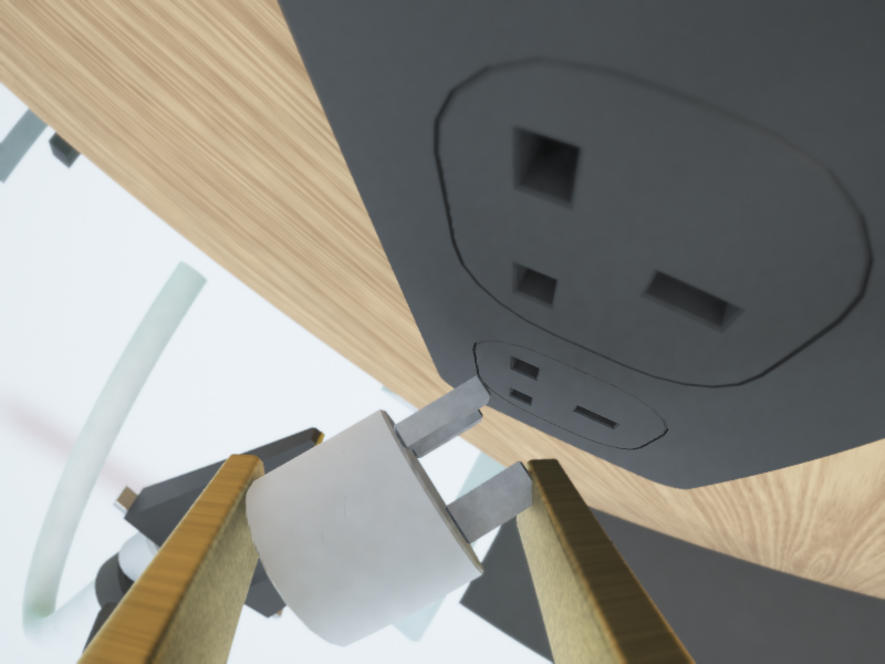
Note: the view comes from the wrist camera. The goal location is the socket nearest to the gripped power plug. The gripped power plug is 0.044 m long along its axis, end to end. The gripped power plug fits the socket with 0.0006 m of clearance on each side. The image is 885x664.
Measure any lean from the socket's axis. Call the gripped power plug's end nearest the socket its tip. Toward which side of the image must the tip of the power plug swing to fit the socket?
Left
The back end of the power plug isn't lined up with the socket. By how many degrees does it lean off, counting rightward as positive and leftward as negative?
-30.6°
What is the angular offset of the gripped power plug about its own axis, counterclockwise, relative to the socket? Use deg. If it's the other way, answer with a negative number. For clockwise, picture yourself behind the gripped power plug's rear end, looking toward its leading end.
-6.3
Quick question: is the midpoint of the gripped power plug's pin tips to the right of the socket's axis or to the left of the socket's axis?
Left
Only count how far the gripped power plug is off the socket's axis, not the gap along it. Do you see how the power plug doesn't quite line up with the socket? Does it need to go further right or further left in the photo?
It needs to go further right.
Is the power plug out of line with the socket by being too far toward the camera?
Yes
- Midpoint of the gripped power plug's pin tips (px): (509,444)
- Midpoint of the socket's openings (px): (563,403)
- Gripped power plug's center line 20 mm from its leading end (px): (414,502)
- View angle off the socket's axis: 75.2°
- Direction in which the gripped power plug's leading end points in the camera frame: [0.85, -0.50, 0.15]
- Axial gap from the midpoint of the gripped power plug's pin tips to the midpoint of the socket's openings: 14 mm
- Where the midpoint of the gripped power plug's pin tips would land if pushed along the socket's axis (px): (541,377)
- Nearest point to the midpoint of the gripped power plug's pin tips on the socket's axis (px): (534,464)
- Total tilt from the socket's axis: 30.8°
